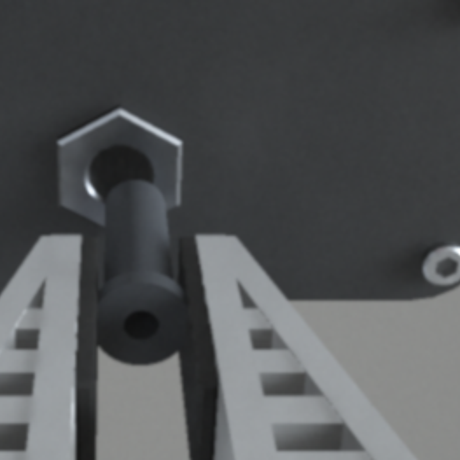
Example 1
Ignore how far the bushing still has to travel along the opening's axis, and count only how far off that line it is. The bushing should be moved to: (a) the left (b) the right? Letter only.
a
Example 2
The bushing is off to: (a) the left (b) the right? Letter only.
b
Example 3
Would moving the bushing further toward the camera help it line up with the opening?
Yes
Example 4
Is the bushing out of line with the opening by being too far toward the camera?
No
